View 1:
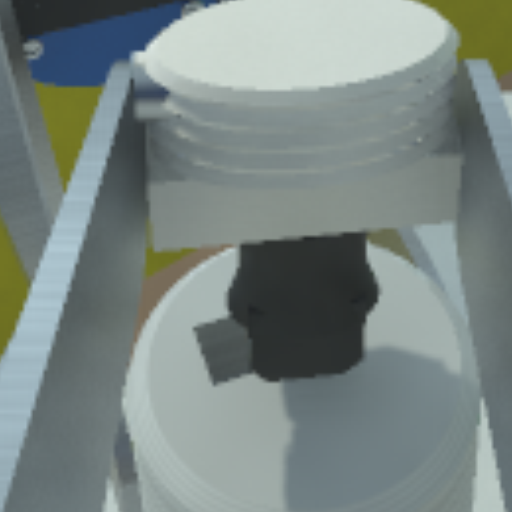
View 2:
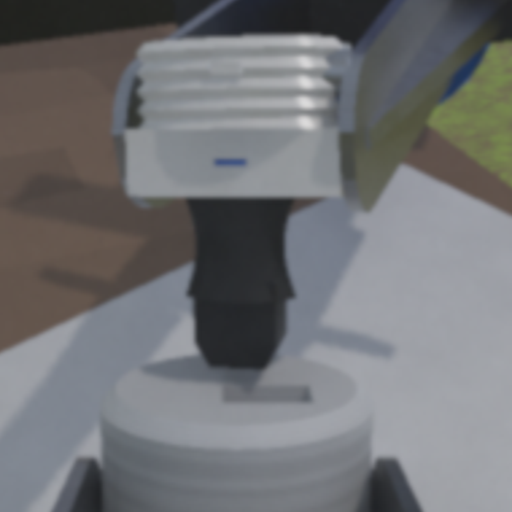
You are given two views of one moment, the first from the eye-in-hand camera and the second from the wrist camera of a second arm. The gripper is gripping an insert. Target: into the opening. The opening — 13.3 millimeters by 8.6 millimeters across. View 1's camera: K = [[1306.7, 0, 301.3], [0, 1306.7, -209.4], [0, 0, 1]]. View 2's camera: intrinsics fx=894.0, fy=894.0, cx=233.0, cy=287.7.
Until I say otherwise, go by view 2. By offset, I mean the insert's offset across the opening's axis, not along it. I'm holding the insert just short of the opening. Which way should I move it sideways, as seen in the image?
Right.

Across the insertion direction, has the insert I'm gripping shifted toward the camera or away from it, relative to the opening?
It has shifted away from the camera.

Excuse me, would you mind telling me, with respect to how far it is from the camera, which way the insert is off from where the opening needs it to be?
Too far from the camera

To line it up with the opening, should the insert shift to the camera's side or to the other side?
the camera's side
